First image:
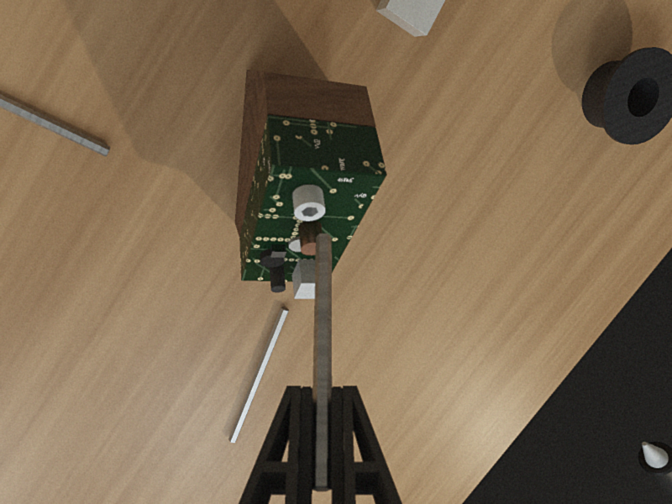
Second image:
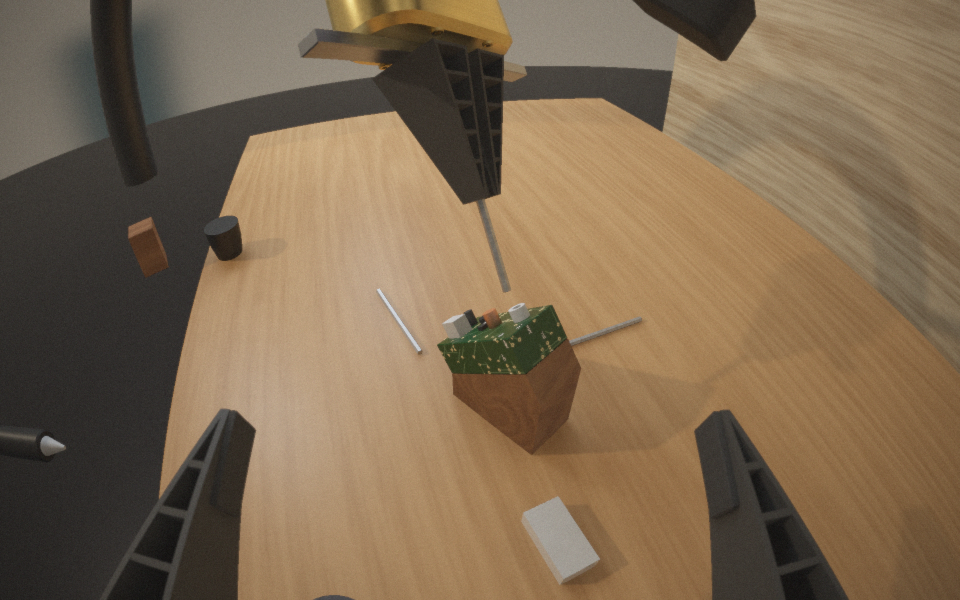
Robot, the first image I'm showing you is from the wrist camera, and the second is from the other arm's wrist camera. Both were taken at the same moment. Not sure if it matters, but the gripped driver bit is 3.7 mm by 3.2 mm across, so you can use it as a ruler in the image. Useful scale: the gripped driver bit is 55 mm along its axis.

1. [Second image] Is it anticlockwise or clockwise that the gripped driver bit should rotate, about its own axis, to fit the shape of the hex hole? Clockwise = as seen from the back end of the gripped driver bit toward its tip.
Clockwise
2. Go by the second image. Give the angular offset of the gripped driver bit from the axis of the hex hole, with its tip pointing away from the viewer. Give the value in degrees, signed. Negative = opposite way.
-2
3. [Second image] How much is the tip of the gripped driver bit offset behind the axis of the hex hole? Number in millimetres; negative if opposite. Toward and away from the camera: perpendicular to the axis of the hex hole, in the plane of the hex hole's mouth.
-2.5
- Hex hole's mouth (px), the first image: [309, 211]
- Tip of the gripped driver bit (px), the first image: [323, 237]
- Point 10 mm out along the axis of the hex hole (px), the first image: [314, 246]
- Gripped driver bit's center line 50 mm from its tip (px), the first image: [321, 461]
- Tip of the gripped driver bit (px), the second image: [507, 291]
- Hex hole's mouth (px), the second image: [516, 307]
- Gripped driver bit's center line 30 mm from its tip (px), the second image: [486, 221]
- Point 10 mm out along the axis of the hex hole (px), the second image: [506, 286]
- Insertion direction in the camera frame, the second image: [0.44, 0.88, 0.18]
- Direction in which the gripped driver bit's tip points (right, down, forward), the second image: [0.29, 0.95, 0.15]
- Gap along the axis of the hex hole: 8.2 mm
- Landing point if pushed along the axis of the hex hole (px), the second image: [515, 309]
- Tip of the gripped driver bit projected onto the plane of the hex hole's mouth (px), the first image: [319, 208]
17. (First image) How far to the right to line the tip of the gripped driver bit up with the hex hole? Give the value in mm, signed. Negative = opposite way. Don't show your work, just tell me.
-2.5
